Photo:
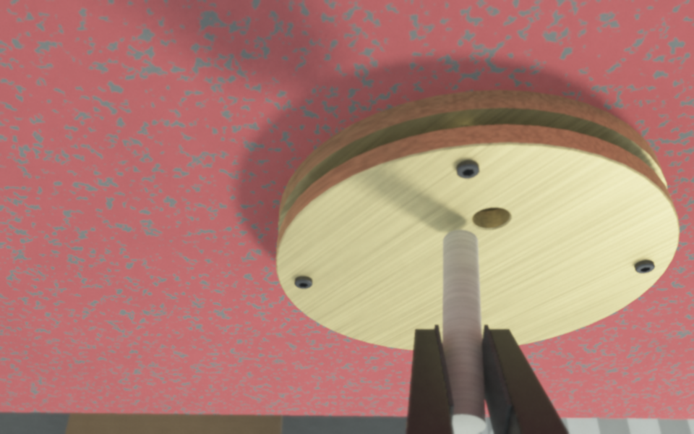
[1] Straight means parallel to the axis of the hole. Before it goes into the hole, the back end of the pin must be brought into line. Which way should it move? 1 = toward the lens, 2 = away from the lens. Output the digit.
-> 2
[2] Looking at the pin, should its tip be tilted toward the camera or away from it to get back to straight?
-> toward
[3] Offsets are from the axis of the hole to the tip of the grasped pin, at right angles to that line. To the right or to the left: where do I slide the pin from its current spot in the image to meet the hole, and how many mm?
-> To the right, 9 mm
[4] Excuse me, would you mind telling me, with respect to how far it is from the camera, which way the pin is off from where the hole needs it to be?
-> Too far from the camera
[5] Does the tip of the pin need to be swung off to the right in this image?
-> No.
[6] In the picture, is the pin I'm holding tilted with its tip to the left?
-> No
